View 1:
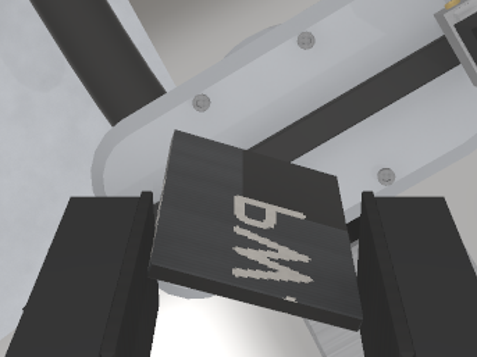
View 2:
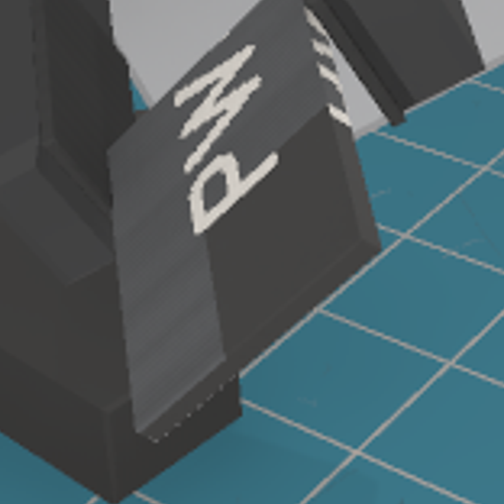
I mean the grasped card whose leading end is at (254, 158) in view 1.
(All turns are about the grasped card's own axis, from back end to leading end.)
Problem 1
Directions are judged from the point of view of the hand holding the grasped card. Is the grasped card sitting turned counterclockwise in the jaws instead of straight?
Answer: No
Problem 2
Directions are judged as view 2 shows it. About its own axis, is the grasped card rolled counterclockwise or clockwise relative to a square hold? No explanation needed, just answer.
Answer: Counterclockwise
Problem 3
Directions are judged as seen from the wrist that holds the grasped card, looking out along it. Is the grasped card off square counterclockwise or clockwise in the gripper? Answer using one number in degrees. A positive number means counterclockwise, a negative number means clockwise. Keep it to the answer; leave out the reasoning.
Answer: -18
